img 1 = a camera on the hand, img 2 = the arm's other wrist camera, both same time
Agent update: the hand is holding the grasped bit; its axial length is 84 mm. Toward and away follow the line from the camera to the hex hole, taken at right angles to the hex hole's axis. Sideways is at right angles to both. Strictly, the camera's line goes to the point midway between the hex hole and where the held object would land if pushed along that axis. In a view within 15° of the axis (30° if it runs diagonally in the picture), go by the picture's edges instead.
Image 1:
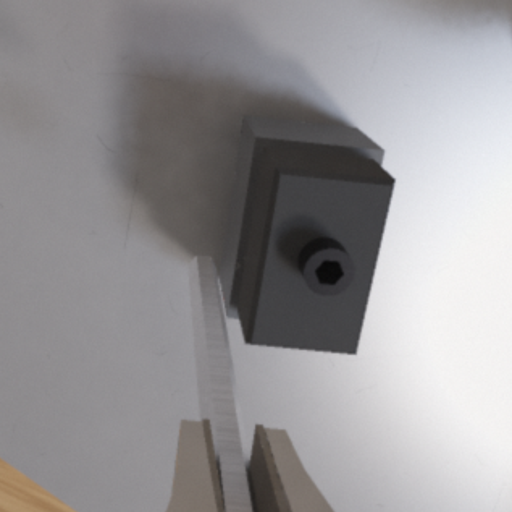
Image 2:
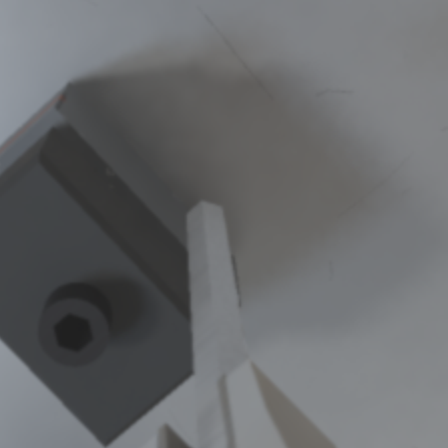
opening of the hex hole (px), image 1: [329, 272]
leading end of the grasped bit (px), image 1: [201, 266]
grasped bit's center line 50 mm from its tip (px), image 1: [217, 387]
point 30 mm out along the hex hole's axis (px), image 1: [364, 336]
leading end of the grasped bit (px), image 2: [206, 219]
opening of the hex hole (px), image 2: [73, 332]
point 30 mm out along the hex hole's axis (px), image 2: [50, 422]
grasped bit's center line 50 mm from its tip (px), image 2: [221, 355]
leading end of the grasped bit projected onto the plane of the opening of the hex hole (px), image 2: [205, 214]
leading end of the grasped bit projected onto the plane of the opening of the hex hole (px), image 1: [201, 261]
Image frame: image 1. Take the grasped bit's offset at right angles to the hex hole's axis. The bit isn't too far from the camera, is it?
No, it isn't.
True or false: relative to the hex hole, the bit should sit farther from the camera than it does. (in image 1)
True
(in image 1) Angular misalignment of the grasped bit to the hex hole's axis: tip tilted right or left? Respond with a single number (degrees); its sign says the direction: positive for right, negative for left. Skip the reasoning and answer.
0
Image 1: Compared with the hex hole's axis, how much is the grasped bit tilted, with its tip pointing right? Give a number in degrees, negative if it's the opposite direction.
0
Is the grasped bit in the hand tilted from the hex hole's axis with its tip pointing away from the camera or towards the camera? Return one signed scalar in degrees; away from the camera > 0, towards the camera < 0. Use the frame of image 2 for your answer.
0
